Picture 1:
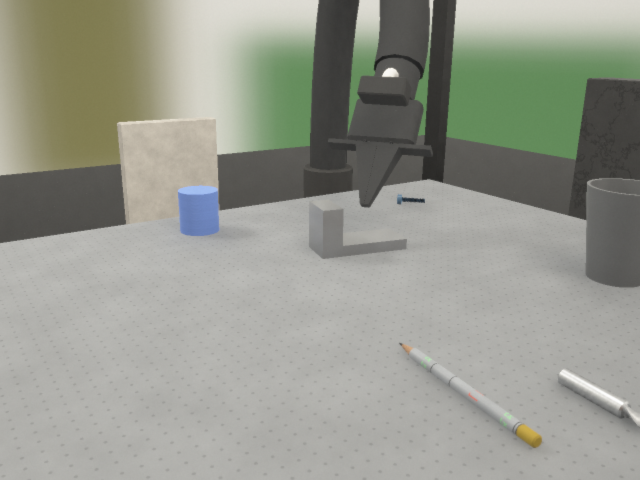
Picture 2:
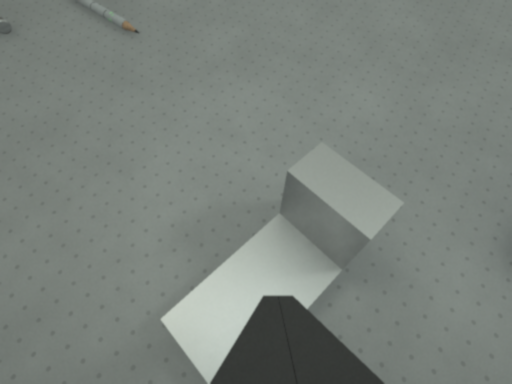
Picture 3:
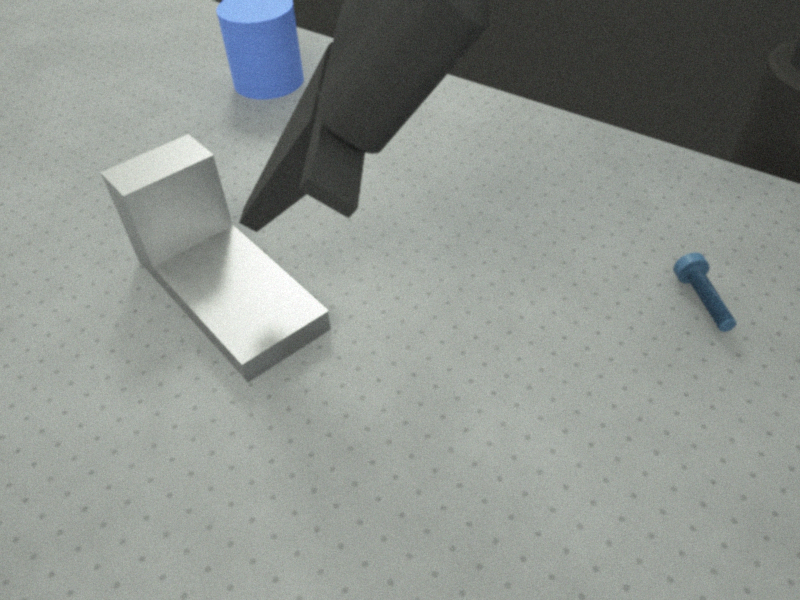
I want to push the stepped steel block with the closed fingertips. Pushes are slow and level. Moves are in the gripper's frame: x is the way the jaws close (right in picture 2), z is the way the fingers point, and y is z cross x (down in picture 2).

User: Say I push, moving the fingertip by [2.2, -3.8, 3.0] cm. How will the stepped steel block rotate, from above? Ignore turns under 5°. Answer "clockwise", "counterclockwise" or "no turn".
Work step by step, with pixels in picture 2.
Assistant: The push goes from [277, 304] to [319, 194].
In picture 2, it goes mostly up.
The center of mass is at [297, 250]. Projected to the push's height, it's at [305, 228].
The push's line passes through the center of mass.
Pushing up, through the center of mass, slides it with almost no turn.
Answer: no turn

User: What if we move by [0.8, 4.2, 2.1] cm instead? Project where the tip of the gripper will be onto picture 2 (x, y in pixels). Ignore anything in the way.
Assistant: [290, 364]

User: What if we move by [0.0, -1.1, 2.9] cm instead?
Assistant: [272, 252]

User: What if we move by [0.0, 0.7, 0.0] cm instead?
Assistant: [277, 321]
